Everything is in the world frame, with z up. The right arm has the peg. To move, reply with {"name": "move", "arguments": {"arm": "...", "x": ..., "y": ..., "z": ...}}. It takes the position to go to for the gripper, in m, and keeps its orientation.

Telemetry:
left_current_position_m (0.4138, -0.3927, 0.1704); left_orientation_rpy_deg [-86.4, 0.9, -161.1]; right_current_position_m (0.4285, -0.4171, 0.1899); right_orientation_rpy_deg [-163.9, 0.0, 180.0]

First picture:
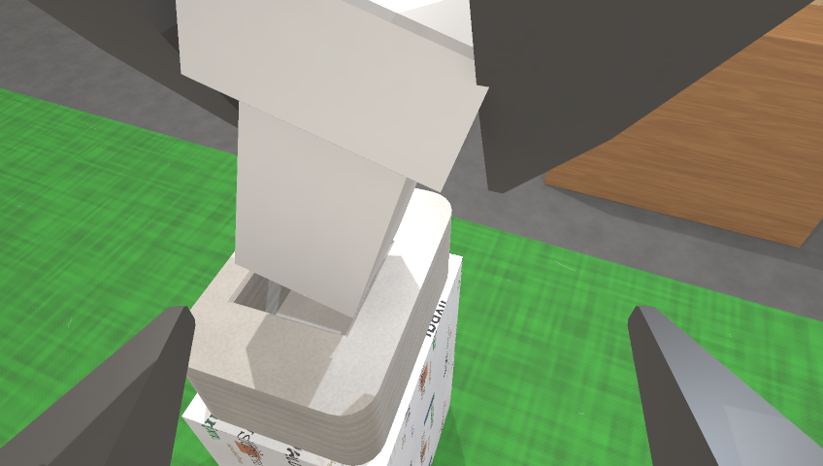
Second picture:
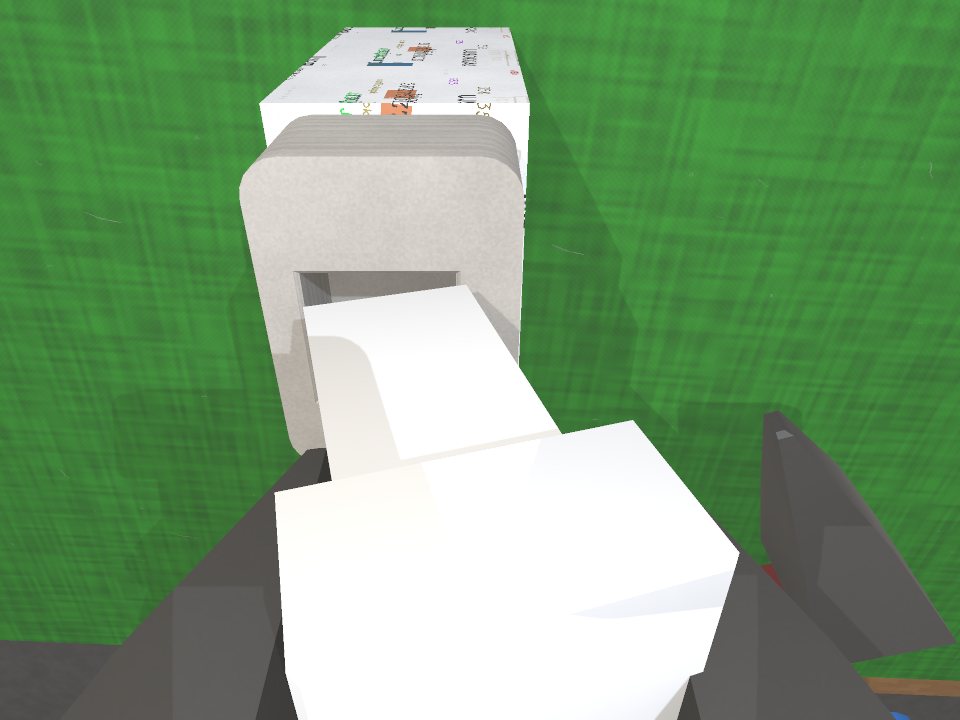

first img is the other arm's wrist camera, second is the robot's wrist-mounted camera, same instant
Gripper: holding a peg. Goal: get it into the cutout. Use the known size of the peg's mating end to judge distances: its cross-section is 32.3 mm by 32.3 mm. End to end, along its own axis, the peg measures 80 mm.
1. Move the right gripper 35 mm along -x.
{"name": "move", "arguments": {"arm": "right", "x": 0.3935, "y": -0.4171, "z": 0.1899}}
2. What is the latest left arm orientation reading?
[-86.4, 0.9, -161.1]
